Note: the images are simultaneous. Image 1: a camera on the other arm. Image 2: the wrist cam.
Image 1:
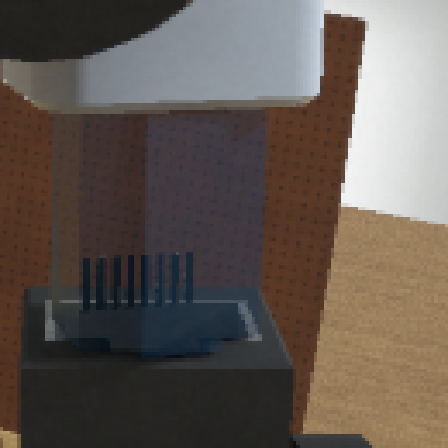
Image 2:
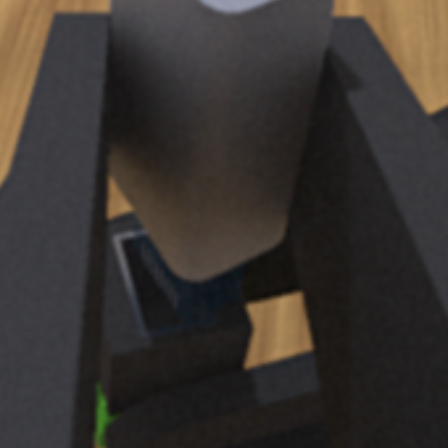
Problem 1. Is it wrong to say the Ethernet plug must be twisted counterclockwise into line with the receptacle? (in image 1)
Yes
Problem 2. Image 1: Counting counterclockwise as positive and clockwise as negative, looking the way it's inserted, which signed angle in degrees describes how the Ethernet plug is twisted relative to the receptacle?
15°
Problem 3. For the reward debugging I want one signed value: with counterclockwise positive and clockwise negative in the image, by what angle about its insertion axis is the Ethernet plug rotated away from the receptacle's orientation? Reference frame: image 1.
15°
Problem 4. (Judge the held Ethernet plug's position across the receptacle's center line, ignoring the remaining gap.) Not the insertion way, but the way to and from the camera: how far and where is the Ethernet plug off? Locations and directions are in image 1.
2.4 mm too close to the camera
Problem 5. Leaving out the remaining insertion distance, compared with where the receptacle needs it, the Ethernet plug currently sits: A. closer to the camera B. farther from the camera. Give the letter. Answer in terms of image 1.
A
